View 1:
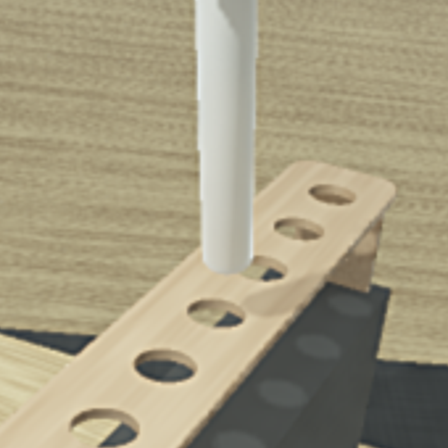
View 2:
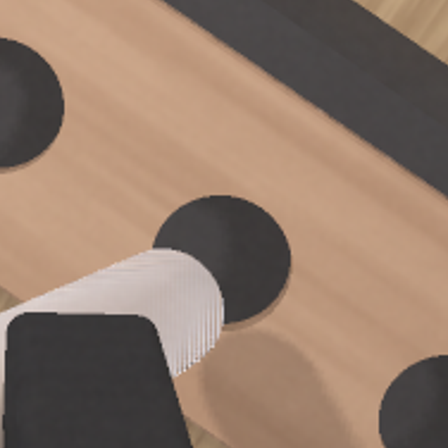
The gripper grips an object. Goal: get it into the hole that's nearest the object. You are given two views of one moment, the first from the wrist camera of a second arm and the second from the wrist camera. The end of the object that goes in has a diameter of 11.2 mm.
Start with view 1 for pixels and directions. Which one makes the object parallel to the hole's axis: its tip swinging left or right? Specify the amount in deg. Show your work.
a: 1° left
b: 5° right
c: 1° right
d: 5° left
Tip at [227, 259]
50 mm back along its center line: [226, 51]
If it were straight, that would be at [252, 25]
The difference has a component of 22.9 px left
At about 5.23 px/mm, that's 22.9 / 5.23 = 4.4 mm
Its tail end leans asin(4.4 / 50) = 5° that way, so its tip points right
=> d

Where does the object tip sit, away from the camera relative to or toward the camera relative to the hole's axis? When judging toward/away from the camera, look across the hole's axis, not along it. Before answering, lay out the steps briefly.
View 1: tip at [227, 259], hole at [216, 313]
View 2: tip at [166, 307], hole at [221, 263]
Let g be the gap along the axis, d the offset away from view 1's camera, and s the offset to the right in view 1
s ≈ 1.2 mm
In view 1 it looks 11.9 mm out along the axis: 0.88 g + 0.48 d = 11.9
In view 2 it looks -5.2 mm across the axis (right is positive): 0.96 d - 0.29 s = -5.2
Solving: g = 16.3 mm, d = -5.1 mm
=> toward

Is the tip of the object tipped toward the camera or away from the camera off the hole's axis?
away

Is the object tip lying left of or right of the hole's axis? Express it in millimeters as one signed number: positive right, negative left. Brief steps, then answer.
Tip at [227, 259], hole at [216, 313]
Gap along the axis ≈ 16.3 mm
Pushed straight in, it lands at [220, 324]
Its miss has a component of 5.0 px right
Scale that way ≈ 4.29 px/mm
Offset = 5.0 / 4.29 = 1.2 mm
=> +1.2

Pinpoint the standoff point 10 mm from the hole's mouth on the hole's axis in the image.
[220, 274]

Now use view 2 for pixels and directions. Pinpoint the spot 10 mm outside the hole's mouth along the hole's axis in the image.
[222, 291]

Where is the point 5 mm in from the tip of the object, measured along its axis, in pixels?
[153, 315]

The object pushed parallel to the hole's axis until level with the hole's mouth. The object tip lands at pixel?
[168, 261]

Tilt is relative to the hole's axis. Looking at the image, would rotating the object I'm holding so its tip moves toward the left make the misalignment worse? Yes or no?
No

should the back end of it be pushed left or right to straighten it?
right
